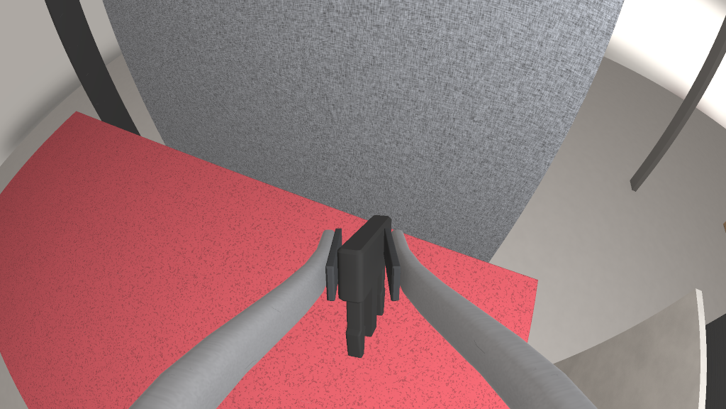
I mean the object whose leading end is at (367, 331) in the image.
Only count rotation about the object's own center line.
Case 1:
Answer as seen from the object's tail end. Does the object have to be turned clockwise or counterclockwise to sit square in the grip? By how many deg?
counterclockwise, 17°
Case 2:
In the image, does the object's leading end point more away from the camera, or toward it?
away
